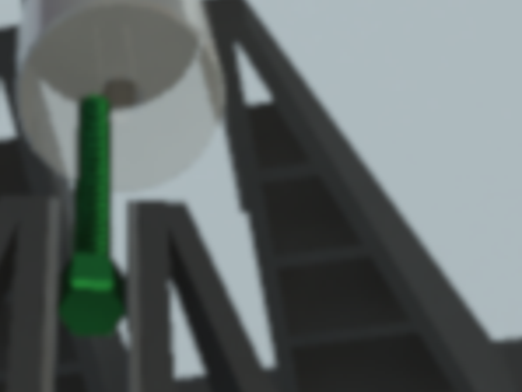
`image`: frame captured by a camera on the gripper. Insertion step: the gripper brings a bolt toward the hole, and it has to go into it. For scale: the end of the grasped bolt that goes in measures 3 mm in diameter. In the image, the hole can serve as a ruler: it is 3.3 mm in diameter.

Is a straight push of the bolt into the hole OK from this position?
Not yet. Swing the bolt's rear end 3 degrees to the right and 9 degrees toward the viewer, pivoting on its tip. Shift the bolt 2.3 mm to the right. Then guide it straight in.

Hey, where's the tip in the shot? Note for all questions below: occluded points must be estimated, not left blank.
(94, 107)

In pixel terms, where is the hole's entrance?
(120, 98)

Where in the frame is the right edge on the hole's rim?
(139, 96)

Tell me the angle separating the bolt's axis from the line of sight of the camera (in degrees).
36

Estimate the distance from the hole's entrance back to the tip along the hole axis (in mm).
1.7

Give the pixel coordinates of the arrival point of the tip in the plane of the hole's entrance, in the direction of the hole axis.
(93, 97)

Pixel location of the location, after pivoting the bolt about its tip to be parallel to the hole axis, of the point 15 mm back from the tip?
(101, 204)
